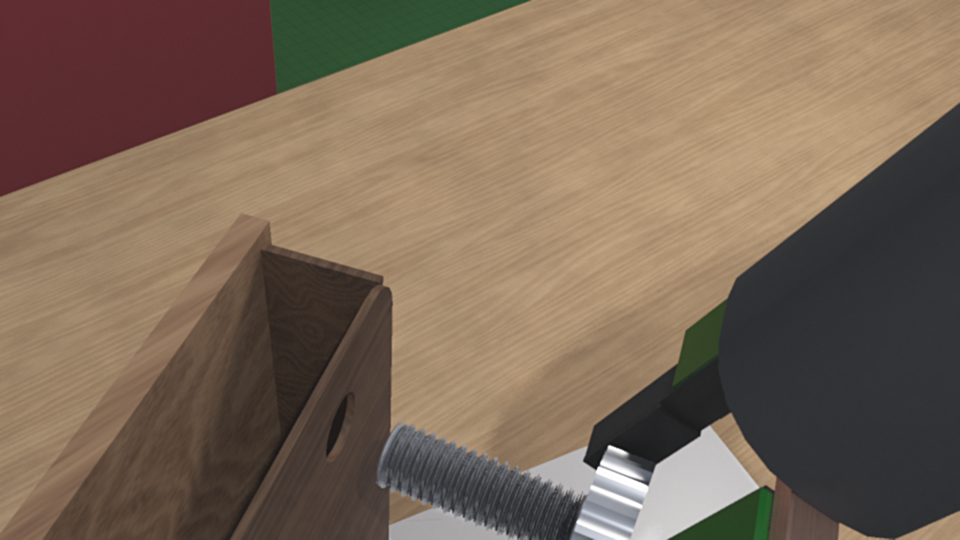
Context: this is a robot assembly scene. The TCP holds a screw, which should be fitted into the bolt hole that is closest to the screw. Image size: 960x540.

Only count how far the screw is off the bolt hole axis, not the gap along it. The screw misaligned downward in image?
Yes
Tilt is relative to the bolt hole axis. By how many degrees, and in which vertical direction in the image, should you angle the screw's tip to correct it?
5° down
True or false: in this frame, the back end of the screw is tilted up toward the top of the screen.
False
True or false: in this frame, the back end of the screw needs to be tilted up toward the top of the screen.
True
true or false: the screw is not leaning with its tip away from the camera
false
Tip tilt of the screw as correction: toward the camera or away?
As correction, the tip should be tilted 2° toward the camera.
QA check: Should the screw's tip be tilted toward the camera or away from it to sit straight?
The tip should be tilted 2° toward the camera.
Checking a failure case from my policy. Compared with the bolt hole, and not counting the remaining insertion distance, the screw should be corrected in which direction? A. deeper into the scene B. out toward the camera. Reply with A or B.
B
